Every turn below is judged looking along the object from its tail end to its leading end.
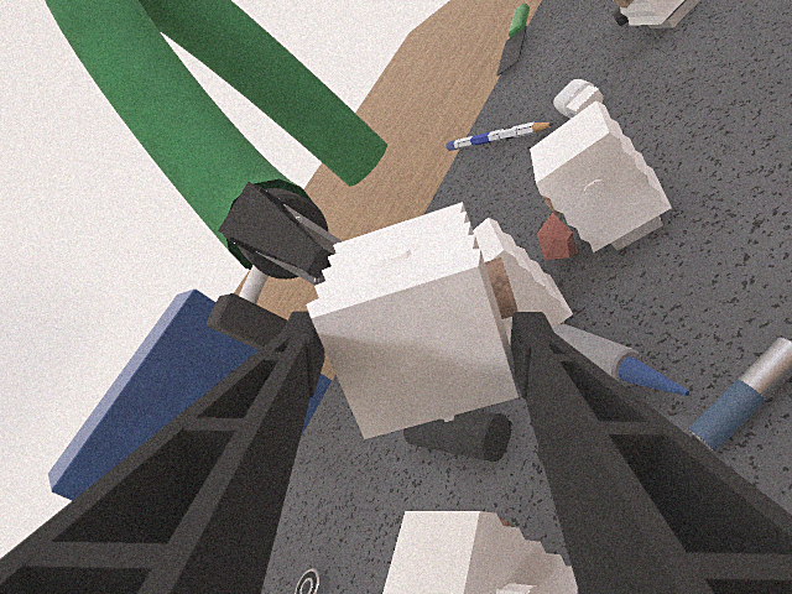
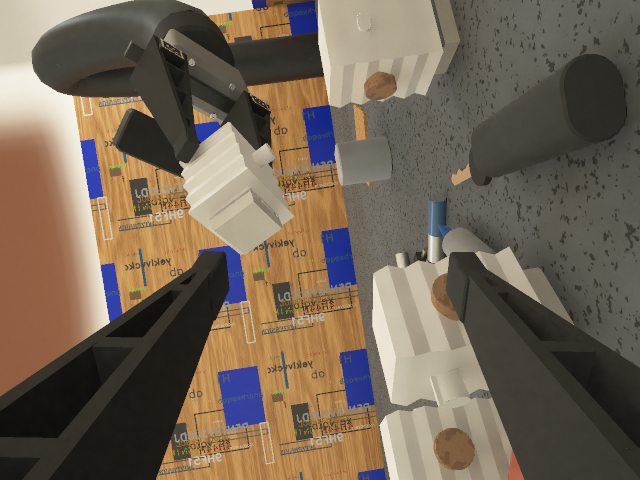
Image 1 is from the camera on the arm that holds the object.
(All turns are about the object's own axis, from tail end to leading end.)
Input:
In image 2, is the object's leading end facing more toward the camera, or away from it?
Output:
Toward
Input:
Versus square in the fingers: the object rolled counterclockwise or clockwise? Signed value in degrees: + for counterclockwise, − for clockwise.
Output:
19
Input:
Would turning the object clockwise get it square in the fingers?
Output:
Yes
